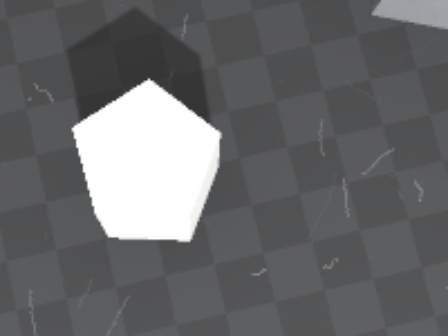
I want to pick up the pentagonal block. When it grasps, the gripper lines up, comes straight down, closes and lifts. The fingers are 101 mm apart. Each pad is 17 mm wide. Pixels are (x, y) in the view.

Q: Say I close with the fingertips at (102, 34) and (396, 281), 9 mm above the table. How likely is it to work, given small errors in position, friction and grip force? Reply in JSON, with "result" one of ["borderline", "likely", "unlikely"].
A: {"result": "unlikely"}
